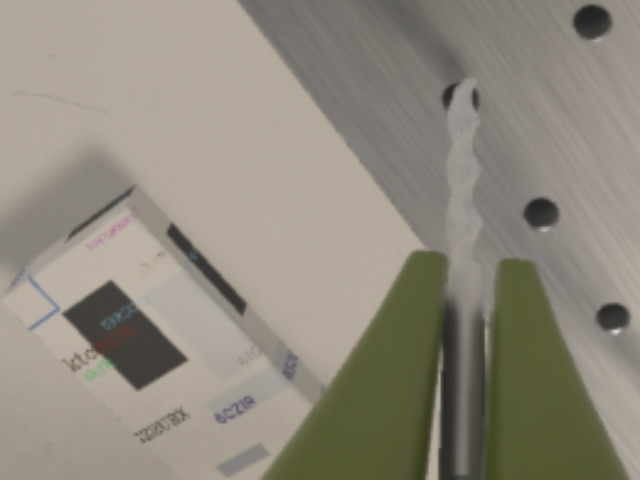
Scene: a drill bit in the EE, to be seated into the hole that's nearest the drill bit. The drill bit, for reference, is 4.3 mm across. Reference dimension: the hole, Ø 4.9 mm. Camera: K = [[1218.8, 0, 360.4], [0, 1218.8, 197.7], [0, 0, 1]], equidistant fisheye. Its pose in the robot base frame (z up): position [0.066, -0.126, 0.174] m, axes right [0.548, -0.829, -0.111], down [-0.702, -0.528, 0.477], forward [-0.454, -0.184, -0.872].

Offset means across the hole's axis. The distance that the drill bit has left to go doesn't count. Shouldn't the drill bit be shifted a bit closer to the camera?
No

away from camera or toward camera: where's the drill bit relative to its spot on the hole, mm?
toward camera, 2.7 mm

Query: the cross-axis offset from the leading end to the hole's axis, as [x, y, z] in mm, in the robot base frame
[-2.6, -1.0, 0.0]

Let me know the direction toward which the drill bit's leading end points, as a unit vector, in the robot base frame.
[0.09, 0.11, -0.99]

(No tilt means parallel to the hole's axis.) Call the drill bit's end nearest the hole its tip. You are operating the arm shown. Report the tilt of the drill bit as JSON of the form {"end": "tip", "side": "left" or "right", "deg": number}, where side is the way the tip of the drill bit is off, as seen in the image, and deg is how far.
{"end": "tip", "side": "left", "deg": 3}

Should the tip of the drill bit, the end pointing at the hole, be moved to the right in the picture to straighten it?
Yes

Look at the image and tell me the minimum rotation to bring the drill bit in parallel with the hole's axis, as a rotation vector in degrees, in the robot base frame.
[-6, 5, 0]

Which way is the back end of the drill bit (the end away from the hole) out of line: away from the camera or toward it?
Away from the camera

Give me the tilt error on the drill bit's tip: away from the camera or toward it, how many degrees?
Toward the camera, 8°

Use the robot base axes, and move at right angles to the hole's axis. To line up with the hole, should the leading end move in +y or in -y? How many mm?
1.0 mm -y
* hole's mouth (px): (459, 100)
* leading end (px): (464, 88)
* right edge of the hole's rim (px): (477, 101)
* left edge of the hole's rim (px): (442, 98)
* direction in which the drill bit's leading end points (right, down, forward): [0.07, -0.59, 0.80]
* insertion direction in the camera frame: [0.11, -0.48, 0.87]
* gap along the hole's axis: 2.1 mm
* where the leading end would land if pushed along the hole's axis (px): (464, 82)
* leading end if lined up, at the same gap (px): (459, 106)
